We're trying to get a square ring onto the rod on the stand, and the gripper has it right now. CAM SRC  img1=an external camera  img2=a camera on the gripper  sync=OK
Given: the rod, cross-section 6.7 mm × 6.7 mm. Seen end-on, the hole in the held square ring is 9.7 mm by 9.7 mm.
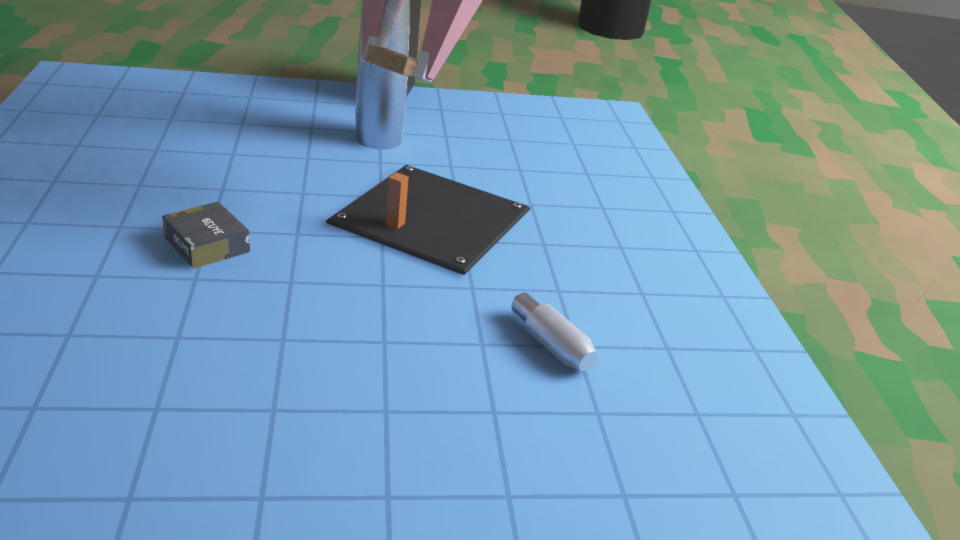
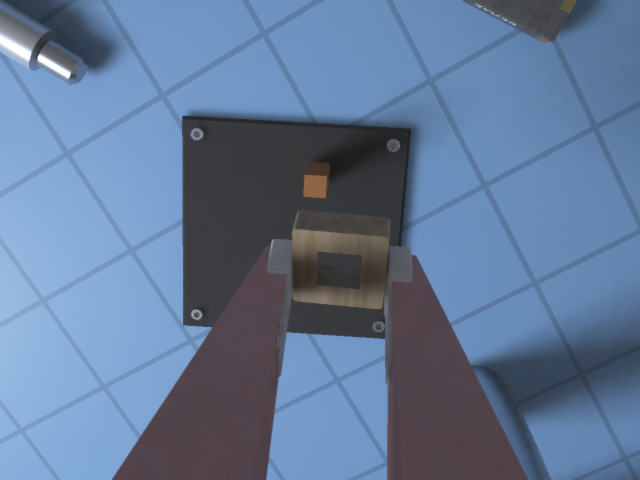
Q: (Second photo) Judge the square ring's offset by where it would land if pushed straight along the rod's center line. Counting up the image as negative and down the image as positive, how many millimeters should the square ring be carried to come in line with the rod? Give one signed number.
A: -5.4 mm
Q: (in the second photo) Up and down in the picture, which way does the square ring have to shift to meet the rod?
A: Up
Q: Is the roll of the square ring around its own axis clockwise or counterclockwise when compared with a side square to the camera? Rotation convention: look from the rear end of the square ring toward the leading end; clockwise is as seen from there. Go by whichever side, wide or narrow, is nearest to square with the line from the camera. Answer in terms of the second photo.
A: Counterclockwise
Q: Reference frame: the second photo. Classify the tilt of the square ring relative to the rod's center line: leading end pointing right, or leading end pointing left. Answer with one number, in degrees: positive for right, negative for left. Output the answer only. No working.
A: +4.4
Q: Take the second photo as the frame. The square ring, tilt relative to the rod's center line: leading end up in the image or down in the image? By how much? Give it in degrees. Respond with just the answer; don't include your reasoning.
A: Up, 21.4 degrees
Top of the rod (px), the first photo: (398, 177)
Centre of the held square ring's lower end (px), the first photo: (393, 70)
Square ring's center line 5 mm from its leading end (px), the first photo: (397, 59)
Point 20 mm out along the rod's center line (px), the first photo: (401, 138)
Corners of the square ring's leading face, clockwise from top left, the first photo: (363, 60), (384, 65), (423, 79), (403, 75)
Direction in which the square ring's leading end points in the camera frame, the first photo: [-0.32, 0.92, 0.24]
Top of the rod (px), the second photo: (315, 186)
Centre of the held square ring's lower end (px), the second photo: (342, 249)
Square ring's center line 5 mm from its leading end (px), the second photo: (339, 263)
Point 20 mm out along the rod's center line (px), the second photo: (310, 200)
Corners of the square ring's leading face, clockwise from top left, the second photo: (297, 208), (390, 216), (383, 287), (297, 279)
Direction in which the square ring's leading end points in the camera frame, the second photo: [0.12, -0.60, 0.79]
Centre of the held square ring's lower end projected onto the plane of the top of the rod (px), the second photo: (344, 204)
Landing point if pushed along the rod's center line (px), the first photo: (387, 167)
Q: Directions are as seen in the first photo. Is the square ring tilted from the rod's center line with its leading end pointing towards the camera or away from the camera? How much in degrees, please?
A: Towards, 17.5 degrees
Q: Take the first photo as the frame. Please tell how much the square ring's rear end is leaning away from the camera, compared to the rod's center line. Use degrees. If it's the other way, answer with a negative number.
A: +17.5
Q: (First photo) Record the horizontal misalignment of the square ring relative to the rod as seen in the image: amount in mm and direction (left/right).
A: 5.5 mm left
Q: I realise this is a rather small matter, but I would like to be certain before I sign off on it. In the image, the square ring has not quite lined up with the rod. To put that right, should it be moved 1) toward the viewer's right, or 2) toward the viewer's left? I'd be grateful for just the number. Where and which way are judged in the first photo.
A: 1
